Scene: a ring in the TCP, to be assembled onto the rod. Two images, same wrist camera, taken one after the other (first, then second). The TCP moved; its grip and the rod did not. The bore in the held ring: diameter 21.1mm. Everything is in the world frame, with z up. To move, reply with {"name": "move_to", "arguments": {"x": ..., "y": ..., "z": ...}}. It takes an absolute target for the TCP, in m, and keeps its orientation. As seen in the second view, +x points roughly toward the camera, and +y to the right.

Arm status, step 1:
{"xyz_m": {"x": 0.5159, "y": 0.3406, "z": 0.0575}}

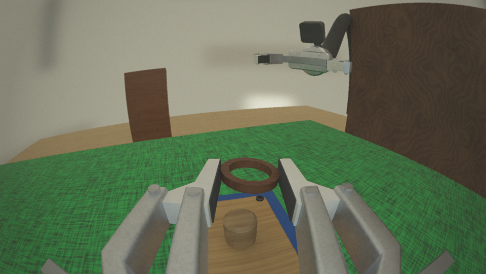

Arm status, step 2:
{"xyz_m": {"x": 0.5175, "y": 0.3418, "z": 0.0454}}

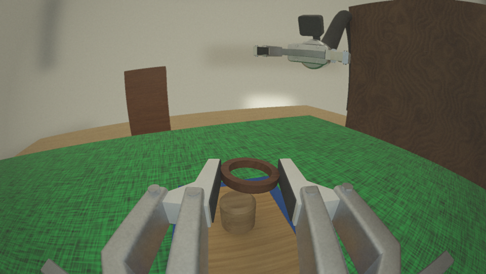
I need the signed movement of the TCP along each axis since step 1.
{"x": 0.0016, "y": 0.0012, "z": -0.0121}
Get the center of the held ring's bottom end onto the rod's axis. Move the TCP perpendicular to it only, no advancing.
{"name": "move_to", "arguments": {"x": 0.5215, "y": 0.3360, "z": 0.0454}}
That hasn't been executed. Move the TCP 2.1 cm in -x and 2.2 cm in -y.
{"name": "move_to", "arguments": {"x": 0.4965, "y": 0.3198, "z": 0.0454}}
